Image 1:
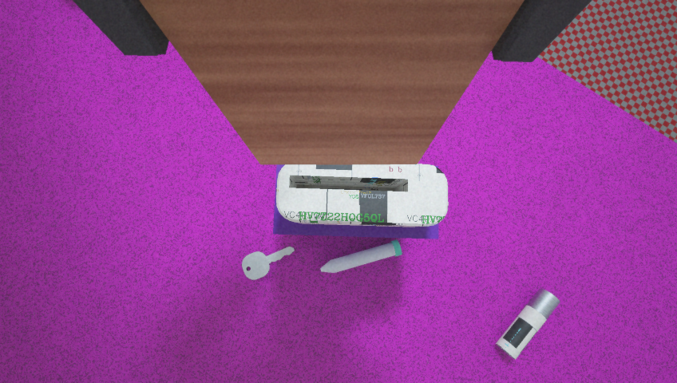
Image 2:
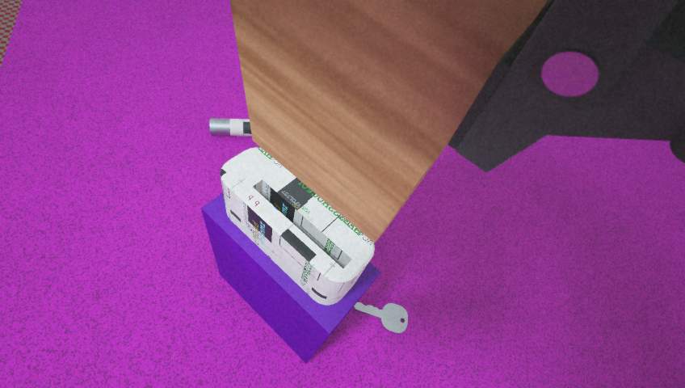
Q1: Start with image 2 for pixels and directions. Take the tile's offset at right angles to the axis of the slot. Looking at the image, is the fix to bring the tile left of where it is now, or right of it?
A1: The fix is to bring it left.

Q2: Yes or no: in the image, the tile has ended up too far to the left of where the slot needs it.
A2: No

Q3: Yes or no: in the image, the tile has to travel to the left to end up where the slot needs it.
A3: Yes

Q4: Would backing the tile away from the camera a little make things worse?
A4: No

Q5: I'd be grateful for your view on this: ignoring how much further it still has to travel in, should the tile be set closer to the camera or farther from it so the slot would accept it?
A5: farther

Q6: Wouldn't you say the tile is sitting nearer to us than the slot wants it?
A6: Yes

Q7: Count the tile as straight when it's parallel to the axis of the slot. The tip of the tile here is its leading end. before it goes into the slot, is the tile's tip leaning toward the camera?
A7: no

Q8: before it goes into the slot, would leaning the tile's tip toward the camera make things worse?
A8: no

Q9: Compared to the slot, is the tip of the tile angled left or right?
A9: Right.

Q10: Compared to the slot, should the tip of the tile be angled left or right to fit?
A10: Left.

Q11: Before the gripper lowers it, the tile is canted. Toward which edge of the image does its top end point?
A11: Left
